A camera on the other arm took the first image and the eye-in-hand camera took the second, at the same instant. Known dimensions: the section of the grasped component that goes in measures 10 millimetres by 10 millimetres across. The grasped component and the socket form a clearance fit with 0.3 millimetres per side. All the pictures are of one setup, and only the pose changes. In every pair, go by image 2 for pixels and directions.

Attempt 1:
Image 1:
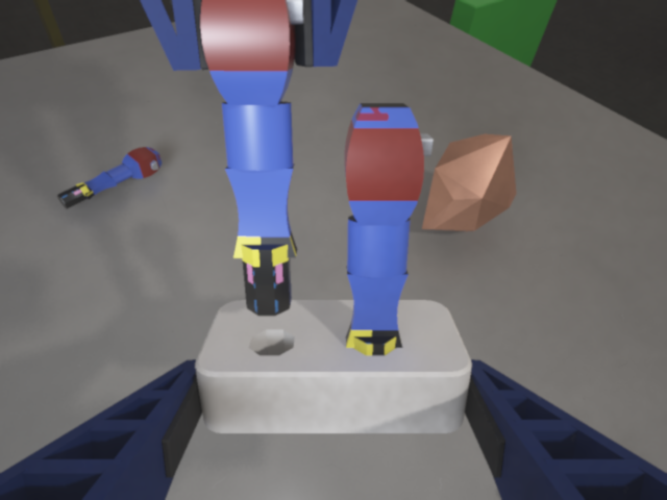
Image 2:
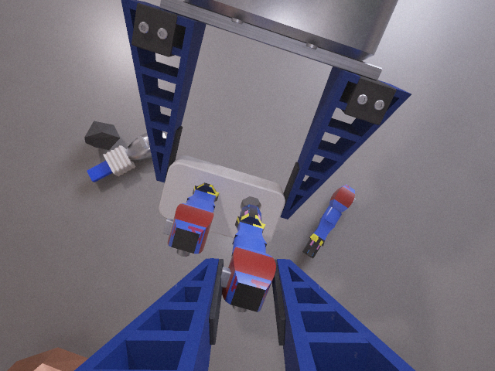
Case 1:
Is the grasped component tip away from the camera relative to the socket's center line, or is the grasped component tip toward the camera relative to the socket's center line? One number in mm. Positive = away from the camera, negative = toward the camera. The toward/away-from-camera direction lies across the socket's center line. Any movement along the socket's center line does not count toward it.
0.0
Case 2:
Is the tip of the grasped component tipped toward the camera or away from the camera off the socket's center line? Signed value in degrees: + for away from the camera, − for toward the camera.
0.2
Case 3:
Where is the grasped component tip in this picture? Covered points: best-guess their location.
x=250, y=213

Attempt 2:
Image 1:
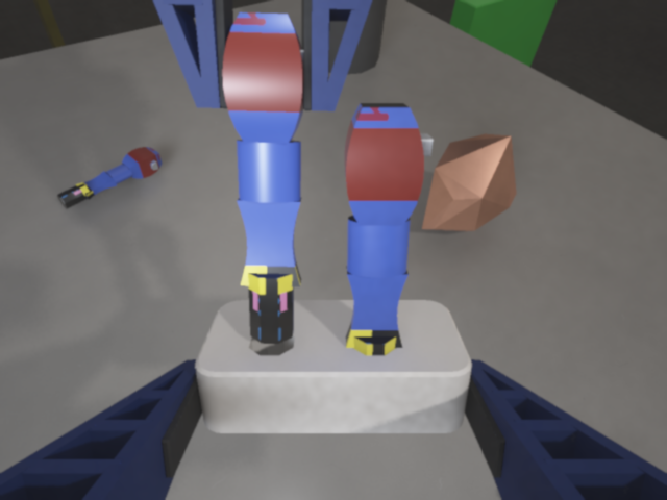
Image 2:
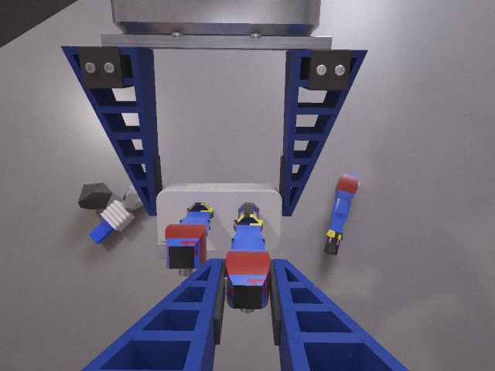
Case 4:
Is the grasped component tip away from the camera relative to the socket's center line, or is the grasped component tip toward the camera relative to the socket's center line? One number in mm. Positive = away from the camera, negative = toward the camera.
-0.2
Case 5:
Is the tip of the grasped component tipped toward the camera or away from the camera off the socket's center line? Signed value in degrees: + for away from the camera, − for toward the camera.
-5.3
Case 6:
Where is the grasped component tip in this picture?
x=248, y=213

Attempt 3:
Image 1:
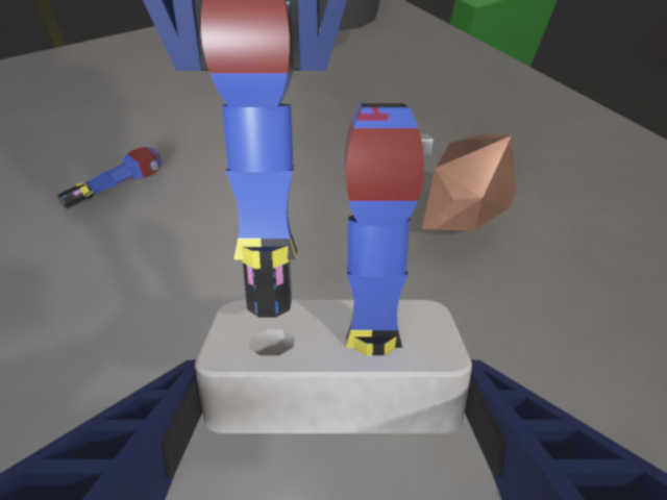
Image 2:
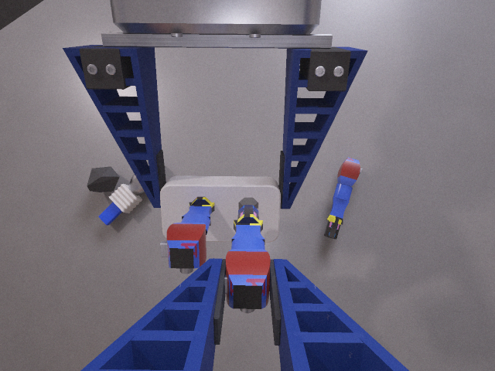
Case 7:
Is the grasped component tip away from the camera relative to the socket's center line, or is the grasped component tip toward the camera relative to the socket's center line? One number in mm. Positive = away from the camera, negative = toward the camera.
0.0
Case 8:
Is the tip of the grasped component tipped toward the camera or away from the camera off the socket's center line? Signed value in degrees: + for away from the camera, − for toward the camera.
0.0
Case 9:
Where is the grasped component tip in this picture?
x=248, y=213
